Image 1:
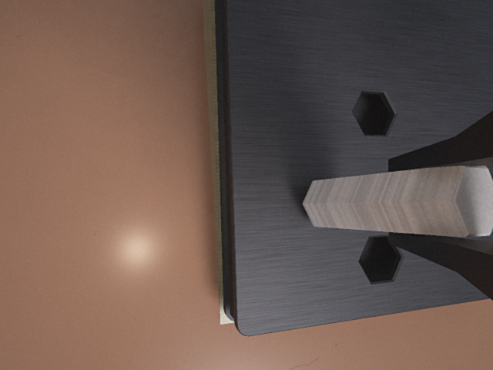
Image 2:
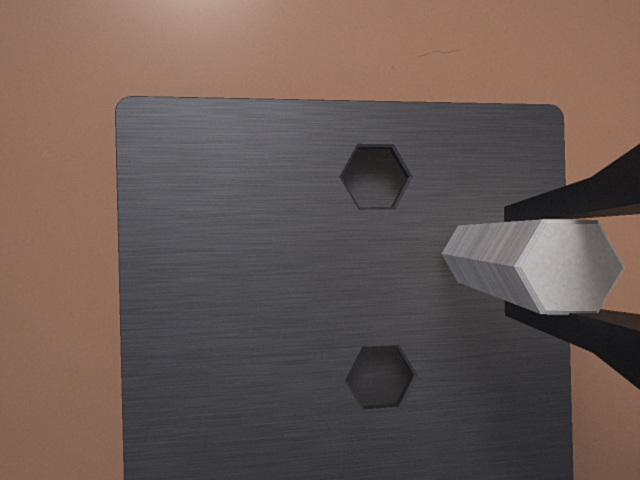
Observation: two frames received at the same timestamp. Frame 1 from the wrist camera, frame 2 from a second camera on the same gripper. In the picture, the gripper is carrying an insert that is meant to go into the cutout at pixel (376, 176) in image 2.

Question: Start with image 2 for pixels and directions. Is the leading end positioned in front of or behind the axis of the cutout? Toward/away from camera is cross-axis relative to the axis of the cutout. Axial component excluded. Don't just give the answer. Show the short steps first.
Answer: Image 2: leading end at (473, 253), cutout at (376, 176)
Image 1: leading end at (322, 203), cutout at (381, 259)
Let g be the gap along the axis, d the offset away from image 2's camera, and s the offset downward in image 2
s ≈ 30.6 mm
In image 2 it looks 16.5 mm out along the axis: 0.3 g + 0.9 d - 0.32 s = 16.5
In image 1 it looks -26.8 mm out along the axis: 0.63 g - 0.71 d - 0.31 s = -26.8
Solving: g = 4.0 mm, d = 27.9 mm
Answer: Behind
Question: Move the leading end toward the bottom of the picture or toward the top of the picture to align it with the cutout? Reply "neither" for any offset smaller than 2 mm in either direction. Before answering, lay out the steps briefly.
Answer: Leading end at (473, 253), cutout at (376, 176)
Gap along the axis ≈ 3.9 mm
Pushed straight in, it lands at (467, 253)
Its miss has a component of 90.4 px toward the bottom of the picture
Scale that way ≈ 2.96 px/mm
Offset = 90.4 / 2.96 = 30.5 mm
Answer: Up
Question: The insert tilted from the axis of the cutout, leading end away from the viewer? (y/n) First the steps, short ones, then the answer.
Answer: If it were straight, the insert would be seen about 27° from end-on
It's seen about 17° from end-on
Its back end leans 27 - 17 = 10° toward the viewer, so its leading end points away from the viewer
Answer: Yes
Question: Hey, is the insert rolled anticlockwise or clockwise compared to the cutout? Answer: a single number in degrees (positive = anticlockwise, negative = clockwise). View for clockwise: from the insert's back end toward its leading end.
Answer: -2
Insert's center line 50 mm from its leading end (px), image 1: (431, 201)
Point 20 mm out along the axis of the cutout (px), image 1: (414, 266)
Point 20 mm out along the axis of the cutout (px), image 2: (394, 166)
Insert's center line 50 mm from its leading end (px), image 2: (540, 263)
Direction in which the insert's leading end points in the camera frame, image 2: [0.03, -0.01, 1.00]
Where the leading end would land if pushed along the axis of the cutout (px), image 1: (317, 203)
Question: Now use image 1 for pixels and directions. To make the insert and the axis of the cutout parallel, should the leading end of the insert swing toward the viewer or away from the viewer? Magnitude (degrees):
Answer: Away, 10°
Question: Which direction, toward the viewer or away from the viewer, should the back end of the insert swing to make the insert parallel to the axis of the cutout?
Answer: Toward
